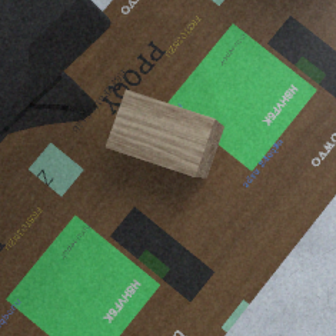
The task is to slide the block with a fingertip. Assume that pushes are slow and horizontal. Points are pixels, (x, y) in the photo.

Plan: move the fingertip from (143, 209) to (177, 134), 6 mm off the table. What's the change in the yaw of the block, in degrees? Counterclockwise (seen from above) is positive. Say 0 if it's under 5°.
0
